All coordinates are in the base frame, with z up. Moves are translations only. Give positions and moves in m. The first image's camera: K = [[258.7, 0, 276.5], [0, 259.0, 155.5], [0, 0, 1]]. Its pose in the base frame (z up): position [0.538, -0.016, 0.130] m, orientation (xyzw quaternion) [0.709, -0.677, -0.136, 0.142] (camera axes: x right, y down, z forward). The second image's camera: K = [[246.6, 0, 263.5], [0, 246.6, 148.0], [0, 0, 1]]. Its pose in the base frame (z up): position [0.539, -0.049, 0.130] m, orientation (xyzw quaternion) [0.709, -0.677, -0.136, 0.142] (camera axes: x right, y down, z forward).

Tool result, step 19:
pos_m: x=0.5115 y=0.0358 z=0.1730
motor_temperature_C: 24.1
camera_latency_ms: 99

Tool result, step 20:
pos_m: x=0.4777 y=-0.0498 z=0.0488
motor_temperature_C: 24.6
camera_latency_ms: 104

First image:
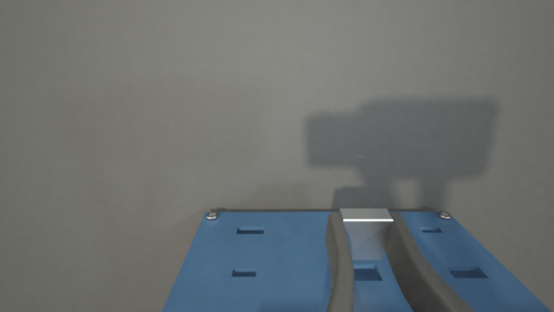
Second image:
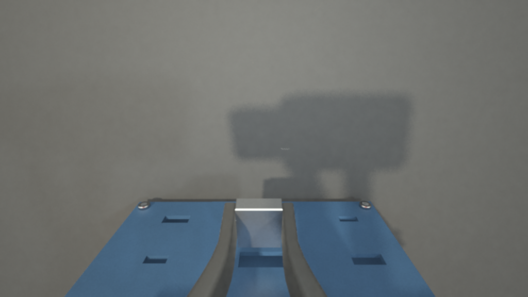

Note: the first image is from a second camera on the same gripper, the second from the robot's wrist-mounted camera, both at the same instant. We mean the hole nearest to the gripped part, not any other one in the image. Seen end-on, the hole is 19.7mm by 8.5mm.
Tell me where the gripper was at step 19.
x=0.5115 y=0.0358 z=0.1730
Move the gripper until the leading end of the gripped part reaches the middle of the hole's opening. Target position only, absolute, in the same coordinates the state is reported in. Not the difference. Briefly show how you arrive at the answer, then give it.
Now at x=0.4777 y=-0.0498 z=0.0488
Move by x=-0.0102 y=-0.0014 z=-0.0004
x: 0.4777 - 0.0102 = 0.4675
y: -0.0498 - 0.0014 = -0.0512
z: 0.0488 - 0.0004 = 0.0484
So: x=0.4675 y=-0.0512 z=0.0484
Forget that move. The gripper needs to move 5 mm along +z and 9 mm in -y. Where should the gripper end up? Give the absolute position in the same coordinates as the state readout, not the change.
x=0.4777 y=-0.0588 z=0.0538
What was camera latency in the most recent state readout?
104 ms
